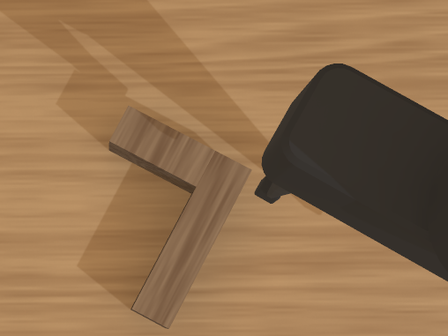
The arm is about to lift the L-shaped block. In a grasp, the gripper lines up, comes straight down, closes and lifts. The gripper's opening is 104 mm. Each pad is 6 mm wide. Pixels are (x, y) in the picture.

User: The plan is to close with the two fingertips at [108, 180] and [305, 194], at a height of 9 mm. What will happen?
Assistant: It's held firmly, and lifts cleanly.
